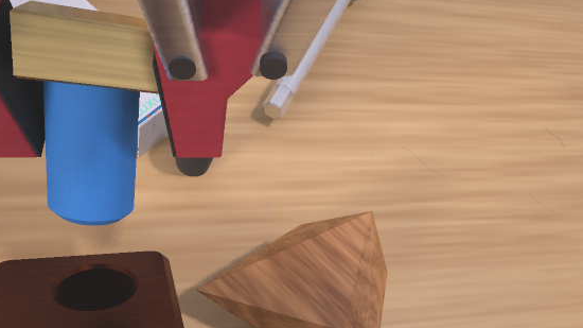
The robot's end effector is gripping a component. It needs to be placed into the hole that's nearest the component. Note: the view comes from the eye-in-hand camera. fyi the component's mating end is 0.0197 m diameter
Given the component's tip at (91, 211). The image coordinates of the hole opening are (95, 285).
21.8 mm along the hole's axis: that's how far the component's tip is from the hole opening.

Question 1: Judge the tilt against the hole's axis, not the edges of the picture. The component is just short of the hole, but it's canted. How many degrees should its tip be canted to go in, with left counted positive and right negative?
-5.7°
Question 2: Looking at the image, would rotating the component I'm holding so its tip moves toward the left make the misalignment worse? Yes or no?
Yes
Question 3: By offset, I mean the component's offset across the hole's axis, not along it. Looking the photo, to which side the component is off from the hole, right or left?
Right
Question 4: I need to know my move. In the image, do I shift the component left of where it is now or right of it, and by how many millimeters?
Left of it, 1.0 mm
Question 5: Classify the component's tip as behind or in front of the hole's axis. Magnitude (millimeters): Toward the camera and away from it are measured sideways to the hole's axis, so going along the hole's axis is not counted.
In front, 0.4 mm
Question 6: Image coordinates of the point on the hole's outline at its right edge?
(134, 281)
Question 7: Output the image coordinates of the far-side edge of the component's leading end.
(90, 198)
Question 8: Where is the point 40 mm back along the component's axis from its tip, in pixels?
(93, 30)
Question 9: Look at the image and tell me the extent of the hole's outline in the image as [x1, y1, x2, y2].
[55, 265, 134, 308]
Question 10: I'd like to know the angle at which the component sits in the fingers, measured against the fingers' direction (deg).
37.5°
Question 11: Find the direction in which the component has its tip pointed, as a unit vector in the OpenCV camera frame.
[-0.16, 0.87, 0.47]
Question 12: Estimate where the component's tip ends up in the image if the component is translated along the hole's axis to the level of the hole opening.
(99, 286)
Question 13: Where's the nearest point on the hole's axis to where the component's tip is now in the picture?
(87, 211)
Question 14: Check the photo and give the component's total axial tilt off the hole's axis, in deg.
5.9°
